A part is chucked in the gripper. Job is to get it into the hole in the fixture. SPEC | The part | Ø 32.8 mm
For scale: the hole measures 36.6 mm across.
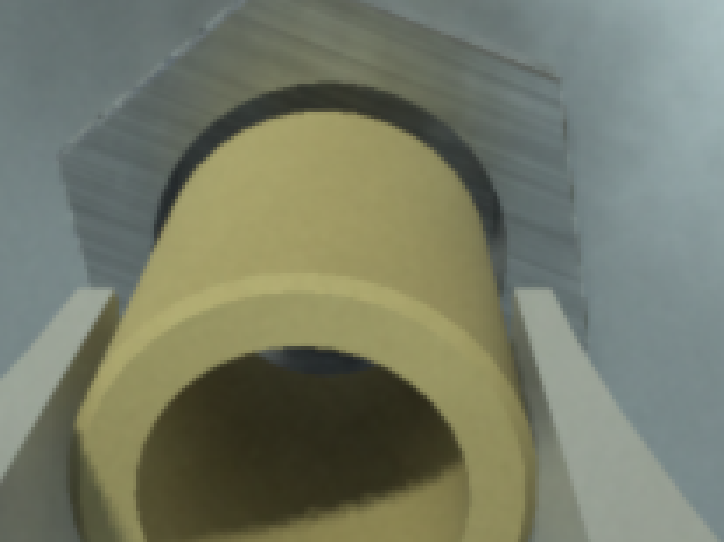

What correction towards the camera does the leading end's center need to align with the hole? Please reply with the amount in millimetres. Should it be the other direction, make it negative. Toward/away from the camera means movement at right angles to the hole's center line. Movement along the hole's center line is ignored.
0
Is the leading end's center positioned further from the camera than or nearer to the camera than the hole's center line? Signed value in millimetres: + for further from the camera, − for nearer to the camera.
0
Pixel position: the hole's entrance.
[330, 258]
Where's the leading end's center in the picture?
[325, 271]
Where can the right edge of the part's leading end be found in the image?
[486, 288]
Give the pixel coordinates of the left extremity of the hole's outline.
[153, 239]
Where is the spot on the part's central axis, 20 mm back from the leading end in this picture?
[317, 351]
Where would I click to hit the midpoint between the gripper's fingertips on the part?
[316, 370]
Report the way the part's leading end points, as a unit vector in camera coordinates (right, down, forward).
[0.00, -0.37, 0.93]
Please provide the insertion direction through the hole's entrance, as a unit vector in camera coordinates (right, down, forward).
[0.00, -0.37, 0.93]
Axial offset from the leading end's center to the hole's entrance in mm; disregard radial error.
4 mm
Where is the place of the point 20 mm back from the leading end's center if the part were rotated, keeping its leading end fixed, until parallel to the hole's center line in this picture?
[317, 350]
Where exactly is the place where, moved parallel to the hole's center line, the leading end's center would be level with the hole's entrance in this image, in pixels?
[327, 259]
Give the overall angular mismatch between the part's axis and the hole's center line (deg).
0°
